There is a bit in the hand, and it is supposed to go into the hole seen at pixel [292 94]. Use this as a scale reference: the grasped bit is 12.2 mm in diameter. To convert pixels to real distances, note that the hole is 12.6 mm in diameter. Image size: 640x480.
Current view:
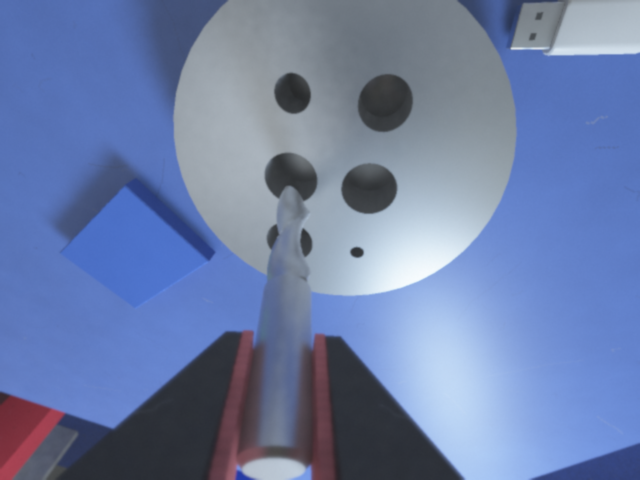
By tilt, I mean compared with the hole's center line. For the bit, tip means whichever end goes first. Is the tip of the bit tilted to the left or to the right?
The tip is tilted to the left.

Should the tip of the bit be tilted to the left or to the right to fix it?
The tip should be tilted to the right.

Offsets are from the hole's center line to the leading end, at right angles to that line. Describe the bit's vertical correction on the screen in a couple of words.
Move it up
